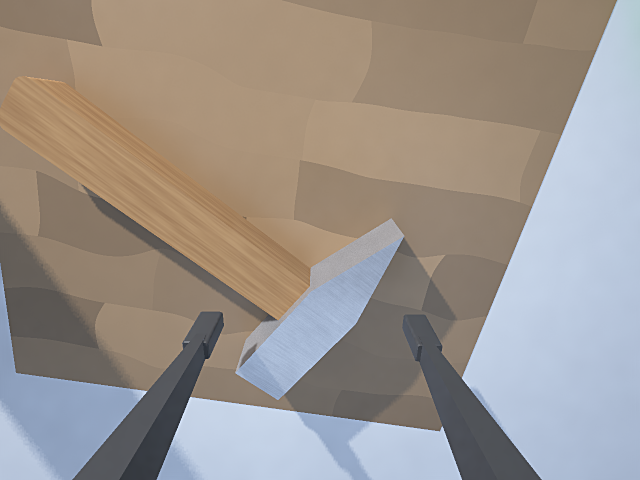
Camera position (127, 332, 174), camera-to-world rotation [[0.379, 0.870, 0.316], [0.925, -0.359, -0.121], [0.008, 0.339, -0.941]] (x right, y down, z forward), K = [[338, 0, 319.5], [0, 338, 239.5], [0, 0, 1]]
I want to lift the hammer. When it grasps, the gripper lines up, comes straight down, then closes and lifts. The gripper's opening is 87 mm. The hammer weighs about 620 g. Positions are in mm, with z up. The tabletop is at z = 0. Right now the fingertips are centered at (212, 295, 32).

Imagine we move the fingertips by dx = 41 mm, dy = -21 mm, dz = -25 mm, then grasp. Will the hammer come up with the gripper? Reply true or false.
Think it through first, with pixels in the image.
Open fingertips: (234, 362) and (379, 364)
Their height above the table: 8 mm
Way in: clear.
The fingers overlap it by 21 mm from their tips.
They only catch its edge, so the first finger pushes it aside.
Answer: false

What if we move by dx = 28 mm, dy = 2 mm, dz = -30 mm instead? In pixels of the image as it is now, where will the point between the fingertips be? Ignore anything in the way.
(334, 329)

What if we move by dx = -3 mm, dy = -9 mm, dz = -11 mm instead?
(295, 309)

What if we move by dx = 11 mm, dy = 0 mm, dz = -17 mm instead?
(321, 319)

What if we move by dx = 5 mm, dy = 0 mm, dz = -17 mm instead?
(317, 310)

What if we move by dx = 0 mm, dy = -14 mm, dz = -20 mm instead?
(291, 308)
